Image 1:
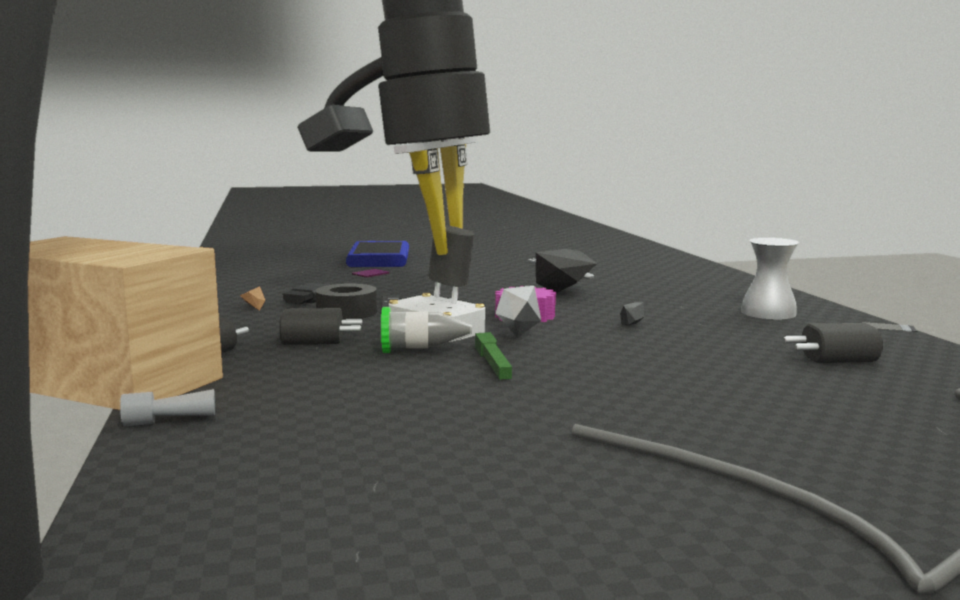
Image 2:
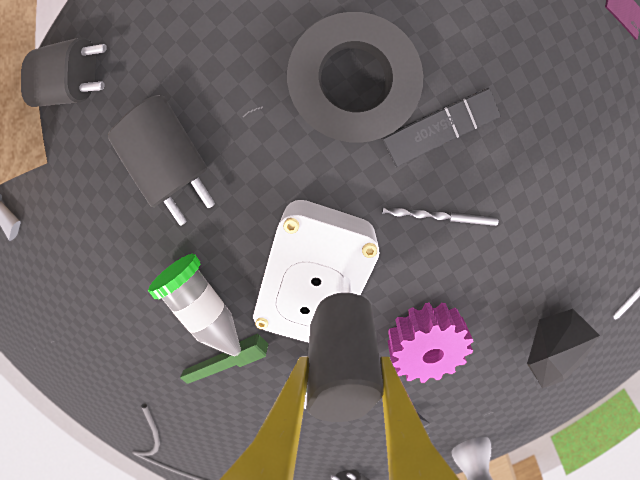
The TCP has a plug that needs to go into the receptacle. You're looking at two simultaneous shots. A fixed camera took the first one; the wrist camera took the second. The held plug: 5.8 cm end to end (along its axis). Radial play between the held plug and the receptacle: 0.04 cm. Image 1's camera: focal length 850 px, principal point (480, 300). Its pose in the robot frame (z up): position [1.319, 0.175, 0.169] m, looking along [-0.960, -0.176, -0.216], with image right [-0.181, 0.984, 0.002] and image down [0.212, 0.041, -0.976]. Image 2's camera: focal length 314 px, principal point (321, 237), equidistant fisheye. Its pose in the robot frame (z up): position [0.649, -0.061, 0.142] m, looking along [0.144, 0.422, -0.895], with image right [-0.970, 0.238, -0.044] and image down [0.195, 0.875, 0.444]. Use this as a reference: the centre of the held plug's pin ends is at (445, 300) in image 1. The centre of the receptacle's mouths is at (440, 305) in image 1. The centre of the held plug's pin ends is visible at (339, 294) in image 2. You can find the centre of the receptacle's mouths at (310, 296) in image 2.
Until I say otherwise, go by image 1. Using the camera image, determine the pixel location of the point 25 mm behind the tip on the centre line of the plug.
(449, 270)
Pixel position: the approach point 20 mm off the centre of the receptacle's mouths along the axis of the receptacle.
(440, 281)
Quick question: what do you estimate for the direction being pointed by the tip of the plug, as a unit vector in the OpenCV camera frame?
[-0.13, 0.96, 0.23]
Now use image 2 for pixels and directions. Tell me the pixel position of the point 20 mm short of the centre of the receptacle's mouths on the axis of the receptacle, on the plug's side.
(307, 324)
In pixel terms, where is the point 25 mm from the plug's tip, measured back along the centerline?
(341, 335)
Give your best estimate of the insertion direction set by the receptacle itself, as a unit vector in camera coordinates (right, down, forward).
[0.04, -0.44, 0.89]
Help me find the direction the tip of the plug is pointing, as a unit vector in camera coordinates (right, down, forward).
[0.01, -0.56, 0.83]
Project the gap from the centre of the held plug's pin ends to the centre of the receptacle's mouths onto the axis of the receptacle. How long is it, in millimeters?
1 mm
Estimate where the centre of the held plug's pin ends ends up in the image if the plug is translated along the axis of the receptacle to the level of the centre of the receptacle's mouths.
(339, 292)
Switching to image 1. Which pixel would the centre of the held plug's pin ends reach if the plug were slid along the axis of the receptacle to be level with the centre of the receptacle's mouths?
(445, 302)
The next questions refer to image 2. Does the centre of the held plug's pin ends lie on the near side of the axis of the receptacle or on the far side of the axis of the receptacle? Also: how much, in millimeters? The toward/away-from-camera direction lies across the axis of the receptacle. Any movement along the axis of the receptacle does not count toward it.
4 mm to the near side
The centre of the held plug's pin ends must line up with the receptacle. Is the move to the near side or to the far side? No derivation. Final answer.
far side
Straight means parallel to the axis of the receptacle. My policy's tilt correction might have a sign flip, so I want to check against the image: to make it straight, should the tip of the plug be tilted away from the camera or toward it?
The tip should be tilted away from the camera.
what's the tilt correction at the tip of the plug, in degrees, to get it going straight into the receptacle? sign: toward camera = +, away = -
-7°
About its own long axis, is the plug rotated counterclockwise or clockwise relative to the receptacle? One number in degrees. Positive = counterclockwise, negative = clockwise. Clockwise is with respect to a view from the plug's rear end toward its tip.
2
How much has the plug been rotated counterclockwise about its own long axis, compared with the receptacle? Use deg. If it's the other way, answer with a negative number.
2
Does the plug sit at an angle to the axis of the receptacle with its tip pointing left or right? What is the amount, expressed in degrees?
2° left
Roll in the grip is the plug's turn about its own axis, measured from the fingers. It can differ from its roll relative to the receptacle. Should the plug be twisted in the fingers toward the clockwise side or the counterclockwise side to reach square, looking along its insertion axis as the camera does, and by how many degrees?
the counterclockwise side, 19 degrees
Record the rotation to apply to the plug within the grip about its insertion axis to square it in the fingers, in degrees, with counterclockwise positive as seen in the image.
+19°
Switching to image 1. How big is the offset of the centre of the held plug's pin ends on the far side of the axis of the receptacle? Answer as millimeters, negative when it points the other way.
14
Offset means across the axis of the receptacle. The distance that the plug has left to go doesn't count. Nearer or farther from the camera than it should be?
farther
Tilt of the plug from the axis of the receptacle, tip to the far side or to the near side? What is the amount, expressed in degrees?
1° to the far side
